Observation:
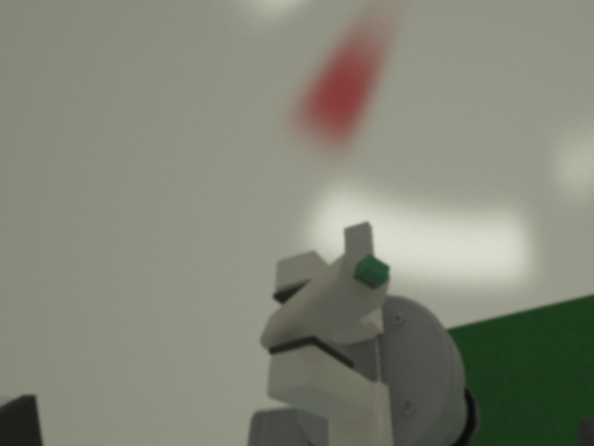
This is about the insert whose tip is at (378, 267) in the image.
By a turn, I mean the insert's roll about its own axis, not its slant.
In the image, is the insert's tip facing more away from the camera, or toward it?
Toward

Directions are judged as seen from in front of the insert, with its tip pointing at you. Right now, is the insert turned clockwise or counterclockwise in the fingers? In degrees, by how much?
17 deg clockwise
